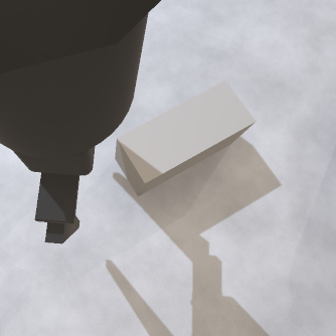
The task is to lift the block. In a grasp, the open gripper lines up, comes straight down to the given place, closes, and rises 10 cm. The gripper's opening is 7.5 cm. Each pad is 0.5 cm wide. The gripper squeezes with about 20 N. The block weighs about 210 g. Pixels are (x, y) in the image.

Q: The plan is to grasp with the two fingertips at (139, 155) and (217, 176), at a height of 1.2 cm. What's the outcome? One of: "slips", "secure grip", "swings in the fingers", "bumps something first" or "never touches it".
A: bumps something first
